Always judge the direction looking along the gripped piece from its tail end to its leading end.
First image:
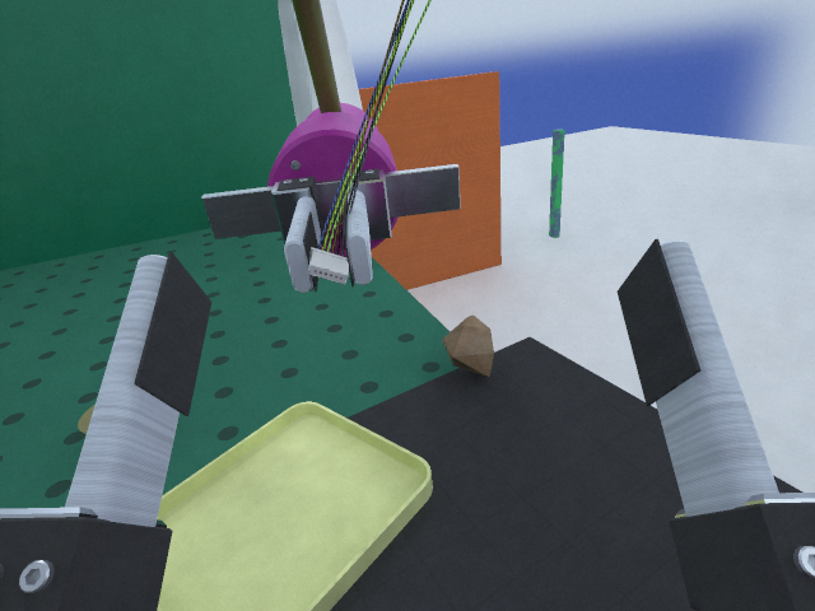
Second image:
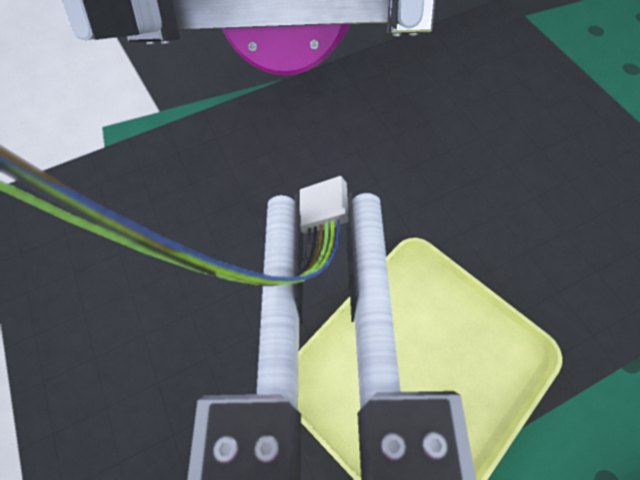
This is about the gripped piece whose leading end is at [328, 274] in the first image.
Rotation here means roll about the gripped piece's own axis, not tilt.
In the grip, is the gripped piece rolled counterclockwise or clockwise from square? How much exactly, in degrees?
Counterclockwise, 27°
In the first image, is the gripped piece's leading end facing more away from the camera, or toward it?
Toward
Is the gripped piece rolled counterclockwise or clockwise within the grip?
Counterclockwise
